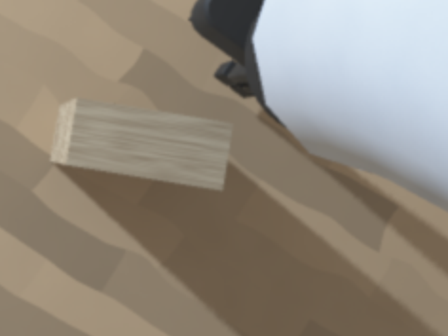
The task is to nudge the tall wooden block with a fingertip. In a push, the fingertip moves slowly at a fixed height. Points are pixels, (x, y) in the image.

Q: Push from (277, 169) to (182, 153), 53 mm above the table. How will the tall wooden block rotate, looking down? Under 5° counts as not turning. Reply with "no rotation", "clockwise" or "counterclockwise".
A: no rotation
